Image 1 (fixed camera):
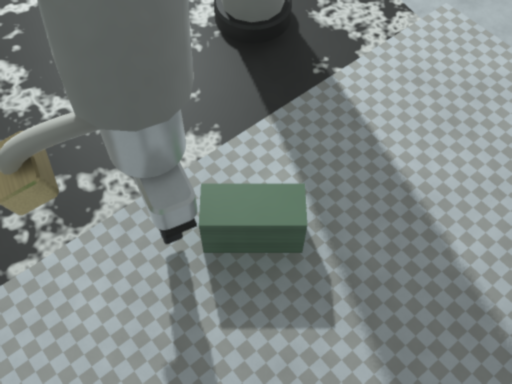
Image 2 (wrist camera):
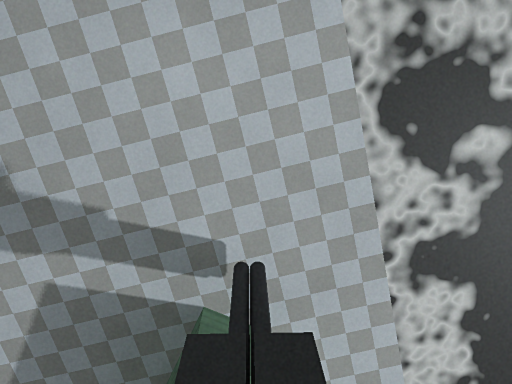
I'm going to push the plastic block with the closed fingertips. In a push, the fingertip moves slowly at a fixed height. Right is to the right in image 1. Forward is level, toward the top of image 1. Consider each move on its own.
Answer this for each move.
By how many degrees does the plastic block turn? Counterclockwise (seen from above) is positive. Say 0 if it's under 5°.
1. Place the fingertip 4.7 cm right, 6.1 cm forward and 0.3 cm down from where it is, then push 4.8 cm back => 31
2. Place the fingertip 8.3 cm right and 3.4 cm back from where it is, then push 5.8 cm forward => 48
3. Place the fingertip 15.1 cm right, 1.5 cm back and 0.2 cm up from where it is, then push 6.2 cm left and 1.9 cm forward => 0
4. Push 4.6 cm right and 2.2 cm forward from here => -14
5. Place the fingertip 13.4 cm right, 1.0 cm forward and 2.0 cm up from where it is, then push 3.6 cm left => 0
